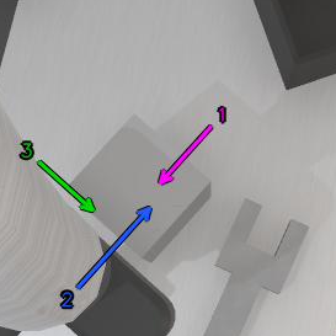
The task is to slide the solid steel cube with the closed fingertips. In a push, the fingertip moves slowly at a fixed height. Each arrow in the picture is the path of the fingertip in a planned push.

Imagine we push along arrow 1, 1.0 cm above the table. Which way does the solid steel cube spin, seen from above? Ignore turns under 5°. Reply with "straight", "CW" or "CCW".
straight
